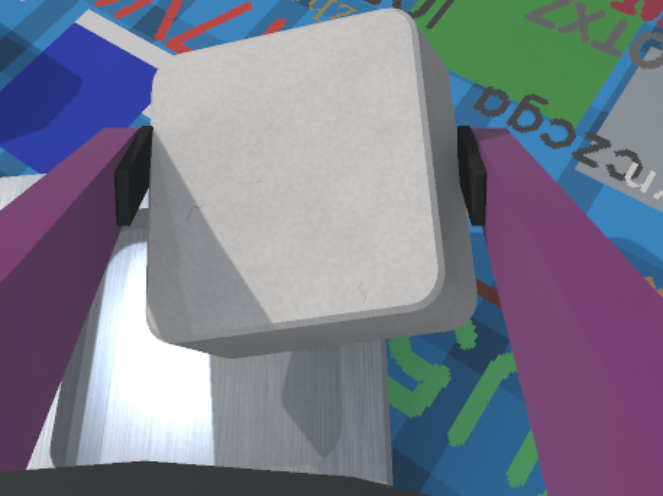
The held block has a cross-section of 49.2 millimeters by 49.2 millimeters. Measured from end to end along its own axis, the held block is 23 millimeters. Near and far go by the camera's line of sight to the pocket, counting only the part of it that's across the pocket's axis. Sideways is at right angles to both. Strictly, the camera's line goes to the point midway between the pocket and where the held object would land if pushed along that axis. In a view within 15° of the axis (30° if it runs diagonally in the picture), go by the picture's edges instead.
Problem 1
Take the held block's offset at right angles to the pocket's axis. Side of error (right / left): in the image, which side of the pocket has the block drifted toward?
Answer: Right
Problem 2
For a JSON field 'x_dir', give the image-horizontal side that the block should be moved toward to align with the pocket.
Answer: left
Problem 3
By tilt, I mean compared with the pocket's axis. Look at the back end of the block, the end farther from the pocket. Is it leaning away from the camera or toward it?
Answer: Toward it
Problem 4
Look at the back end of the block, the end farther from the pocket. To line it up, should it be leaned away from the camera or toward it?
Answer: Away
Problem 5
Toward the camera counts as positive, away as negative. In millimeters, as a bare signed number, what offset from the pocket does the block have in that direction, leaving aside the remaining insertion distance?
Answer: -3.9
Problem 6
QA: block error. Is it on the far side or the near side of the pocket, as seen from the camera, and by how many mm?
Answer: Far side, 3.9 mm
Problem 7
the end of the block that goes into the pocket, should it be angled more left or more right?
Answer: left
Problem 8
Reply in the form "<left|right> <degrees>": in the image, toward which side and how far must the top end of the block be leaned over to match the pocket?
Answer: right 17
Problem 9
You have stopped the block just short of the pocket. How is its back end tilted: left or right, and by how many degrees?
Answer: Left, 17°
